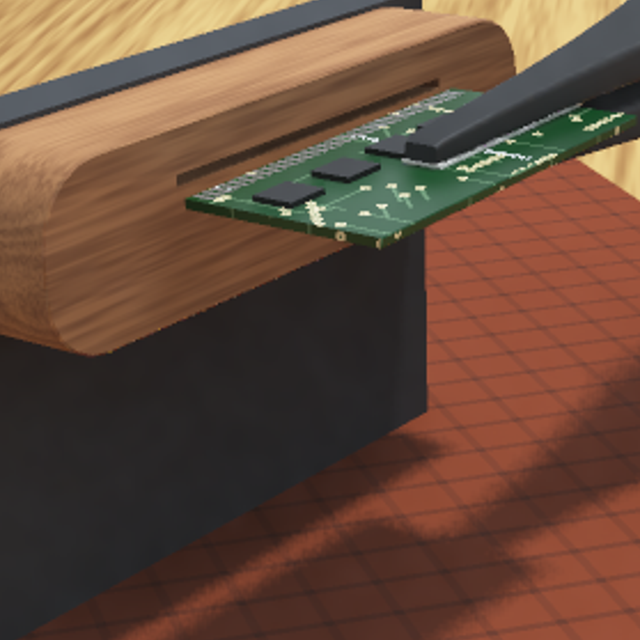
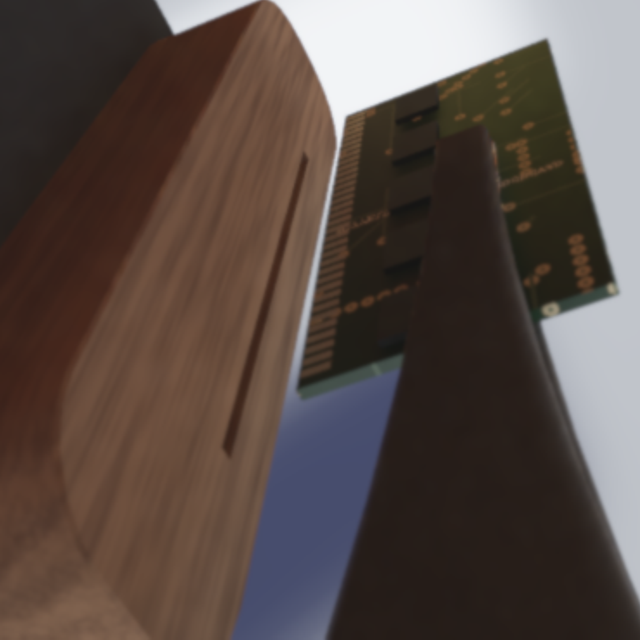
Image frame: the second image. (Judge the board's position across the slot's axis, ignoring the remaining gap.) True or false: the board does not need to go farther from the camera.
True
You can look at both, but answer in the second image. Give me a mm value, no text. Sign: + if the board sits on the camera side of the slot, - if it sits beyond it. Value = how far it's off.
-5.9
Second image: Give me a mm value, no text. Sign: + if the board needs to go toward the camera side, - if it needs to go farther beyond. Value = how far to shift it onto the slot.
5.9
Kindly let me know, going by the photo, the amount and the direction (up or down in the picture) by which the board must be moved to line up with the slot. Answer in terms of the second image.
Down, 3.0 mm
